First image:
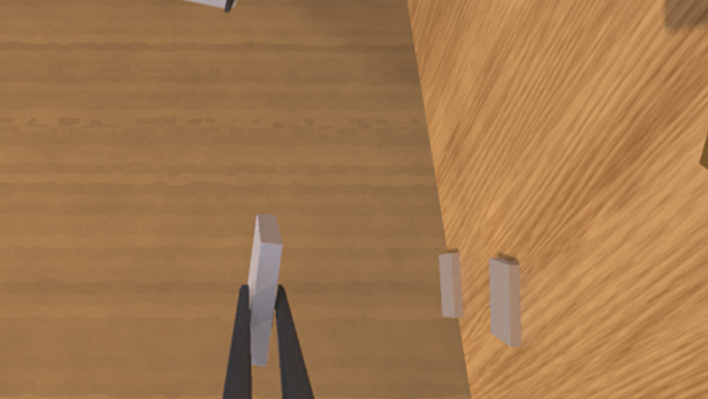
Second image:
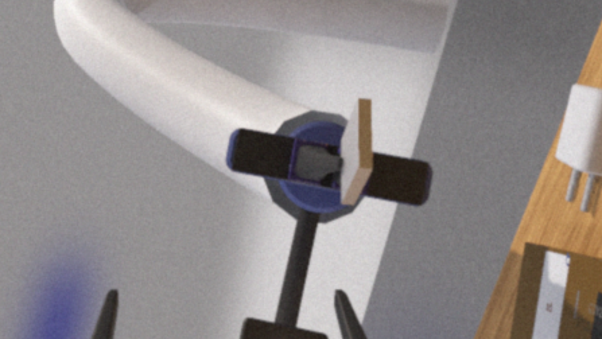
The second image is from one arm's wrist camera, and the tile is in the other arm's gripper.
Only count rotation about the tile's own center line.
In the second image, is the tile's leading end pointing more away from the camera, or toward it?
Toward
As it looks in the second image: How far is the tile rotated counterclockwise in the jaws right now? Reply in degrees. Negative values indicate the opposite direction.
7
